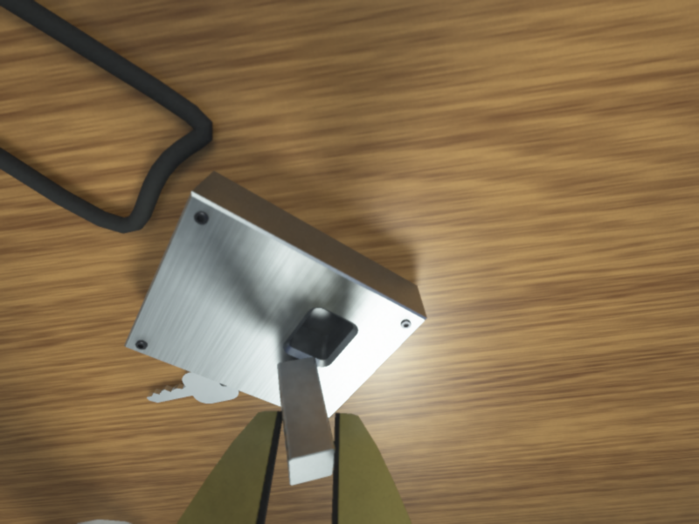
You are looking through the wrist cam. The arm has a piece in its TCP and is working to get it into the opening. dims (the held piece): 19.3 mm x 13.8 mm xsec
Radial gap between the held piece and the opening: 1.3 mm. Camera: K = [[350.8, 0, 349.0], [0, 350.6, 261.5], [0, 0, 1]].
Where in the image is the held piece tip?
[296, 374]

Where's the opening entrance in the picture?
[320, 339]

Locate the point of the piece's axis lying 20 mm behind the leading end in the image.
[305, 426]

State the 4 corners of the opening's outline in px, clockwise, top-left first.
[316, 309], [356, 329], [324, 365], [285, 348]

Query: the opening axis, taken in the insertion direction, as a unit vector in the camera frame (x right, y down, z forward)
[-0.01, -0.52, 0.86]

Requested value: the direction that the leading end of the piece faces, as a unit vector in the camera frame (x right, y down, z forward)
[-0.25, -0.63, 0.74]

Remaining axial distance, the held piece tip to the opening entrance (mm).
4.0 mm

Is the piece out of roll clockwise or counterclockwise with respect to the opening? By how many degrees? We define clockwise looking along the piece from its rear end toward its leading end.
29° counterclockwise

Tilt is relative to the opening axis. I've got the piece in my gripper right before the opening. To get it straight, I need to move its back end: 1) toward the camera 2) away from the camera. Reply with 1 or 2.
1

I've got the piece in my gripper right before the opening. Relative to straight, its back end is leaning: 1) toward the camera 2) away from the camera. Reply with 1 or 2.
2

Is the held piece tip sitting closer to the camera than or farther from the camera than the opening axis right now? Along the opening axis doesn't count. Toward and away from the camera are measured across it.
farther

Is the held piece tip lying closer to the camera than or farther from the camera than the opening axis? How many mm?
15.1 mm farther

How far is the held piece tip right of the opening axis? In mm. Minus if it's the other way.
-7.1

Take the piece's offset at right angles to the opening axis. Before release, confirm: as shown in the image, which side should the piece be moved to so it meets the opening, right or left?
Right

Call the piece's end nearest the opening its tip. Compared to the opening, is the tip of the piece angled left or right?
Left.
